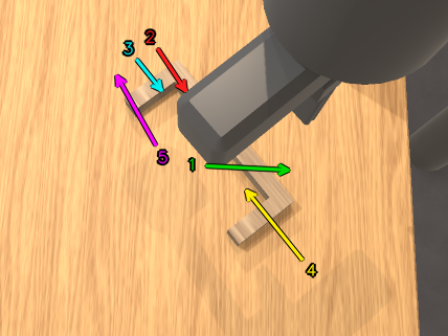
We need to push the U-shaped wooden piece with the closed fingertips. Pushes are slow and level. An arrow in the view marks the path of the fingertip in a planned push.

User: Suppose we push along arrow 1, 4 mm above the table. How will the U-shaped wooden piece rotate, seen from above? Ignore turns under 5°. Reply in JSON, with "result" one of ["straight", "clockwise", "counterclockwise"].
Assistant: {"result": "counterclockwise"}
